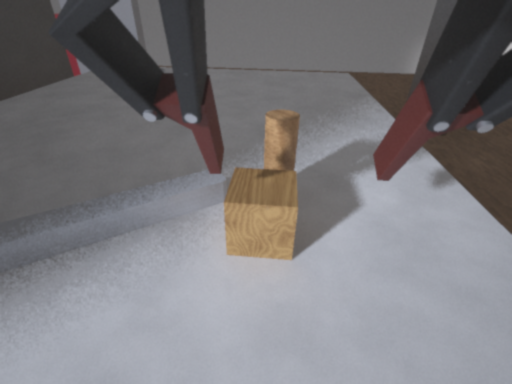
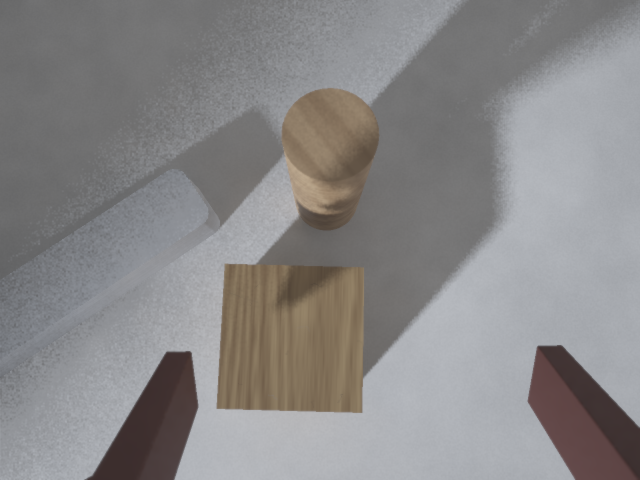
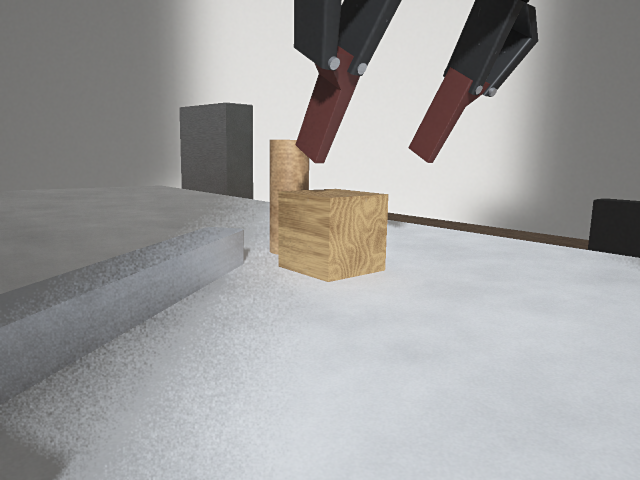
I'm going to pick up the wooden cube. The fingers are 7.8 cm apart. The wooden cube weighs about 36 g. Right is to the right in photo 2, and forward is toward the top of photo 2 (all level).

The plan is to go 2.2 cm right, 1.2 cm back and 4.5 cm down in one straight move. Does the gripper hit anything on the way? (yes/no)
yes
